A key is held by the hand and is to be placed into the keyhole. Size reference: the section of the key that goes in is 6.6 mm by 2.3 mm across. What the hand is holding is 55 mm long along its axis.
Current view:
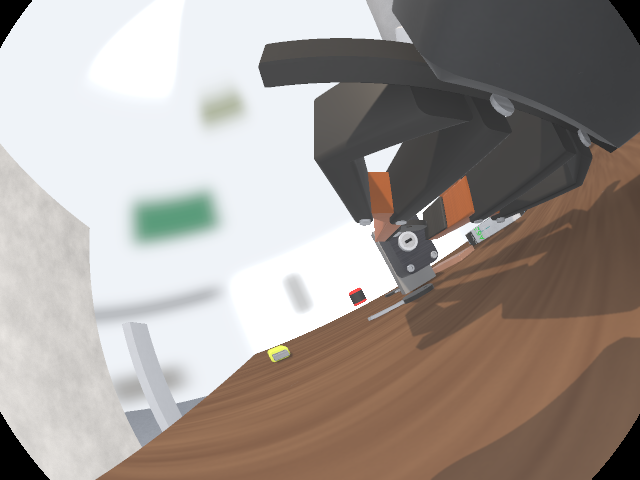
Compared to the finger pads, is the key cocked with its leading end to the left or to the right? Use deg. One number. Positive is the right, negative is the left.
4

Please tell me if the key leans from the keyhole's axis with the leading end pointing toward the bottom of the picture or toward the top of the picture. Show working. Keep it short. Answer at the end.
Leading end at (393, 235)
50 mm back along its center line: (408, 224)
If it were straight, that would be at (408, 213)
The difference has a component of 10.5 px toward the bottom of the picture
At about 1.53 px/mm, that's 10.5 / 1.53 = 6.9 mm
Its rear end leans asin(6.9 / 50) = 8° that way, so its leading end points toward the top of the picture
Answer: Up

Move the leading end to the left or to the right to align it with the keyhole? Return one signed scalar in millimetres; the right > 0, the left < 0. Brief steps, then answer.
Leading end at (393, 235), keyhole at (408, 240)
Gap along the axis ≈ 9.8 mm
Pushed straight in, it lands at (391, 238)
Its miss has a component of 16.9 px to the left
Scale that way ≈ 1.1 px/mm
Offset = 16.9 / 1.1 = 15.4 mm
Answer: 15.4

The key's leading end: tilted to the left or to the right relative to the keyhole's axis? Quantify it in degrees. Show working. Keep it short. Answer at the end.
Leading end at (393, 235)
50 mm back along its center line: (408, 224)
If it were straight, that would be at (408, 213)
The difference has a component of 1.3 px to the left
At about 1.52 px/mm, that's 1.3 / 1.52 = 0.9 mm
Its rear end leans asin(0.9 / 50) = 1° that way, so its leading end points to the right
Answer: 1° right

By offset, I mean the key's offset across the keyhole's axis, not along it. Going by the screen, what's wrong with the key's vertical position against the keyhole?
It's high

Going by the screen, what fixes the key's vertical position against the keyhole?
Bring it lower

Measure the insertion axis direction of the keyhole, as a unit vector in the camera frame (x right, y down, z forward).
[0.11, 0.30, 0.95]

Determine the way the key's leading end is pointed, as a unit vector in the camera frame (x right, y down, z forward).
[0.12, 0.17, 0.98]

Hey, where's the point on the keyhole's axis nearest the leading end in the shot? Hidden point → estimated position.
(411, 237)
